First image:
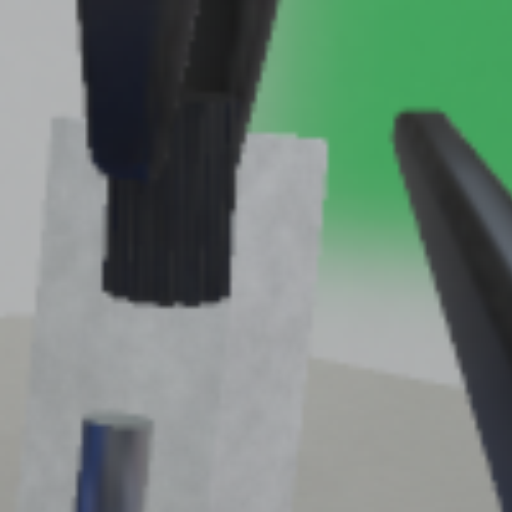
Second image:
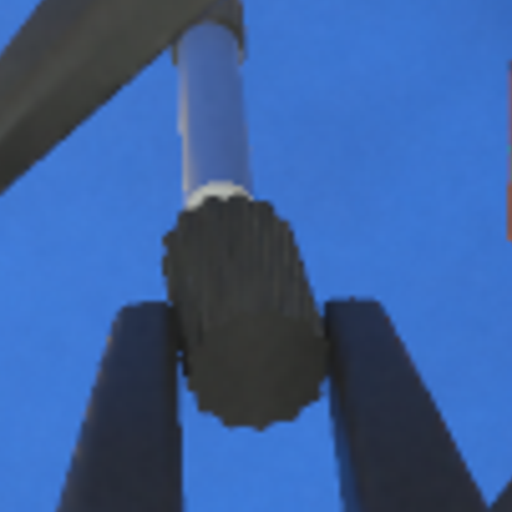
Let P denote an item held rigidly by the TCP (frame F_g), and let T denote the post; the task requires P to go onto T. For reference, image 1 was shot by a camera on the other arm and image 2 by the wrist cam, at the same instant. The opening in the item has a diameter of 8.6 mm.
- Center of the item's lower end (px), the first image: x=165, y=292
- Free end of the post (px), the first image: x=118, y=419
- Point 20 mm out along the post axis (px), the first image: x=134, y=251
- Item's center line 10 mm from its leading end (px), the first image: x=170, y=207
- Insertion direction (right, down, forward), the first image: [-0.09, 1.00, -0.05]
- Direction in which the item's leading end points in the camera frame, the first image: [-0.04, 1.00, 0.03]
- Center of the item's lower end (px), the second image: x=227, y=250
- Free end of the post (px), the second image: x=220, y=213
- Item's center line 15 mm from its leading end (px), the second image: x=247, y=326
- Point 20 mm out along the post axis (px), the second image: x=227, y=307
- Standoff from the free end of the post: 15.7 mm
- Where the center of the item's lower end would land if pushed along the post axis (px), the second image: x=222, y=179
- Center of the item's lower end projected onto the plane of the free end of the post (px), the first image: x=152, y=426
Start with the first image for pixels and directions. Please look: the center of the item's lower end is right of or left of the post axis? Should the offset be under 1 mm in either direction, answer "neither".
Right
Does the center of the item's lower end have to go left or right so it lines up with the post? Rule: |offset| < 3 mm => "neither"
Left
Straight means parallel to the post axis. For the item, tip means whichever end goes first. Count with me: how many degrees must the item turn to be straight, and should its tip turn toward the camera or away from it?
4.8 degrees, toward the camera.
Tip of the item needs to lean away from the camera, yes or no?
No
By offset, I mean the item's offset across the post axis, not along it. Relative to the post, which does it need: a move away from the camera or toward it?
away
